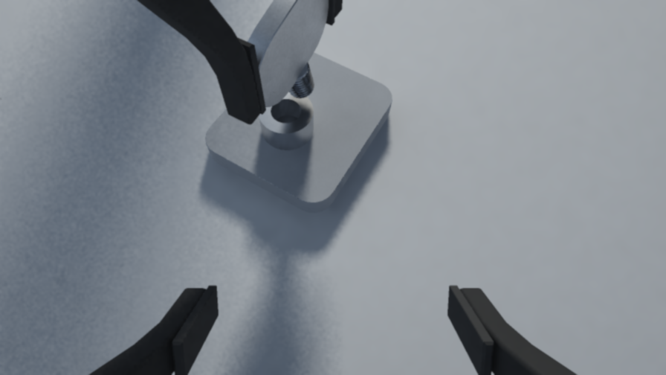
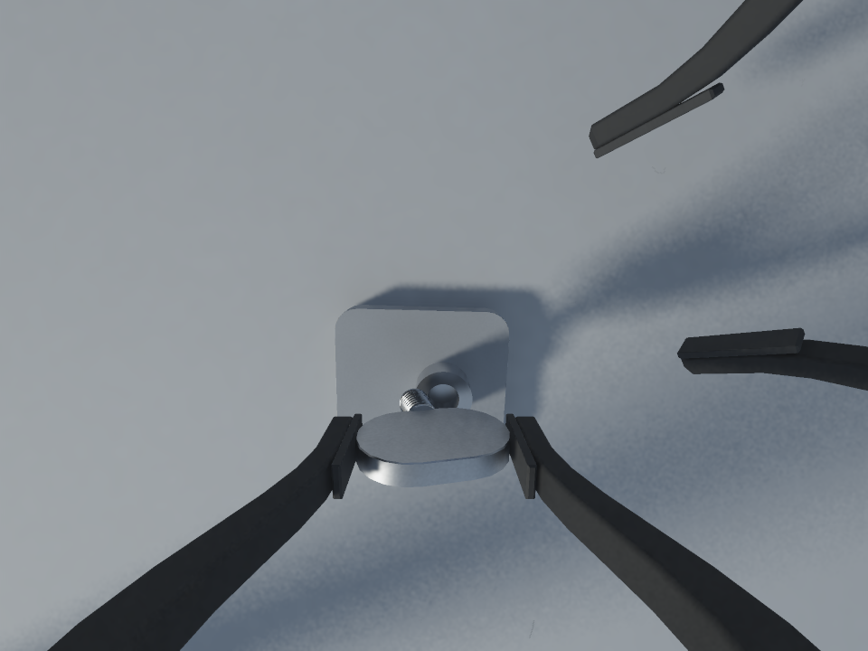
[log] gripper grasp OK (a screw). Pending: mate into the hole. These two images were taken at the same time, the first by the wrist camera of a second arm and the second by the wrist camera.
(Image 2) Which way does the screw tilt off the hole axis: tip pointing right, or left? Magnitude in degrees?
left, 15 degrees
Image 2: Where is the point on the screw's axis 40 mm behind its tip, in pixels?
x=446, y=466
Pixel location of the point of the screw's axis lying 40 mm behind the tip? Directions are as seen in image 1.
x=278, y=17
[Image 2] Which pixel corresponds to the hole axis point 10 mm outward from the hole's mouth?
x=443, y=411
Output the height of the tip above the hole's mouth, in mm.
3.6 mm
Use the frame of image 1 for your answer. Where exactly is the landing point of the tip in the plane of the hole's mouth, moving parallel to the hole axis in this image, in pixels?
x=301, y=93
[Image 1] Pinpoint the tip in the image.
x=301, y=86
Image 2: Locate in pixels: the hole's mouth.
x=443, y=399
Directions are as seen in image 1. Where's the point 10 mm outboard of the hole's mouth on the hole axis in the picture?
x=284, y=92
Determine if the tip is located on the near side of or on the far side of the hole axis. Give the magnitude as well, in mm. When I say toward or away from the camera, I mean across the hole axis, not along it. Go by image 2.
near side, 0.2 mm
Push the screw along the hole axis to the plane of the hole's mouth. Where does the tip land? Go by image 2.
x=414, y=397
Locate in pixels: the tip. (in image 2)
x=413, y=401
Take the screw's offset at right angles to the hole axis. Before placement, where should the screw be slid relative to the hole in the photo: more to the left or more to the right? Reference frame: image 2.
It should be slid more to the right.
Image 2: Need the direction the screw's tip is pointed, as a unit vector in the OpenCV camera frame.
[-0.25, -0.20, 0.95]
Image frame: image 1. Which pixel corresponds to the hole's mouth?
x=285, y=110
